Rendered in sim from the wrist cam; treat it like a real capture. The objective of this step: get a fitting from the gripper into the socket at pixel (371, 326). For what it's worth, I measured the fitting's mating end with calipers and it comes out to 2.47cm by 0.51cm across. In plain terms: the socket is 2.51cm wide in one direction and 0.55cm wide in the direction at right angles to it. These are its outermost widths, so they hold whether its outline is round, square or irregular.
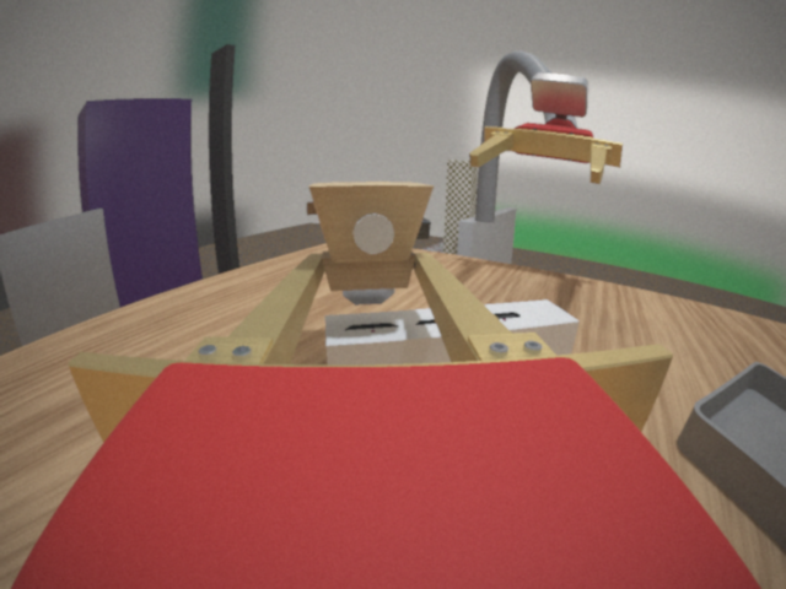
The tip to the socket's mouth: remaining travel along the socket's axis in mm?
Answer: 6.1 mm

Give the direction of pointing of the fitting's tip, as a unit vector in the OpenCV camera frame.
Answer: [-0.01, 0.94, 0.35]

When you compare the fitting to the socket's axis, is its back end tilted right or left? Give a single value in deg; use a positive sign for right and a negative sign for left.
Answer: 0.0

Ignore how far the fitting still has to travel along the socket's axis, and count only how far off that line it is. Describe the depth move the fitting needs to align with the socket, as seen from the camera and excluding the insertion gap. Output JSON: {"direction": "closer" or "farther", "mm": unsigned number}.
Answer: {"direction": "closer", "mm": 12.2}

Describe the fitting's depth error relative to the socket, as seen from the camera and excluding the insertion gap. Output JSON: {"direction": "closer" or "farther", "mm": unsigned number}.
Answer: {"direction": "farther", "mm": 12.2}

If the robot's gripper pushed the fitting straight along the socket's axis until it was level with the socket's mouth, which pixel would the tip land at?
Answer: [368, 315]

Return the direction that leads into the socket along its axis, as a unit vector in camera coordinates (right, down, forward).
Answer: [-0.01, 0.94, 0.35]

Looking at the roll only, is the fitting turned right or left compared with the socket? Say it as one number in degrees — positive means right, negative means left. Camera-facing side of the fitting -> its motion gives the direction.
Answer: -1.5

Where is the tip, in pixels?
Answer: [368, 303]

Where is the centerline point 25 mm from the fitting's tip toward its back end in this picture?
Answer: [367, 252]
